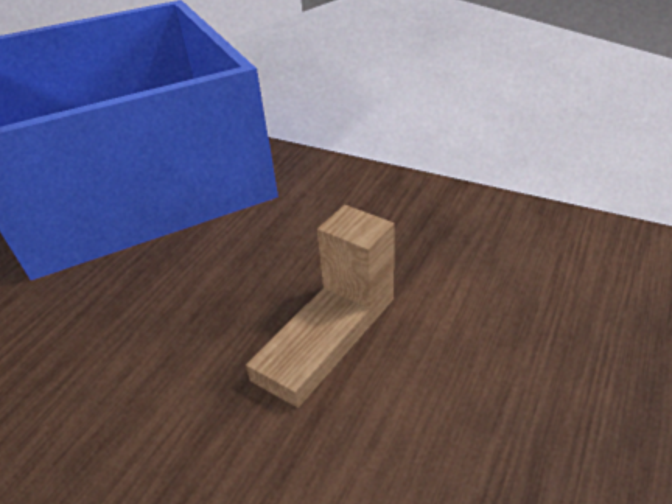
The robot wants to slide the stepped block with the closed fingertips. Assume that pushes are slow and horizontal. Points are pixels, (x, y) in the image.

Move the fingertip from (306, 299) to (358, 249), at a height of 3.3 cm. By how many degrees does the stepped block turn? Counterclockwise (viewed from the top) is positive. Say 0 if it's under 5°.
0
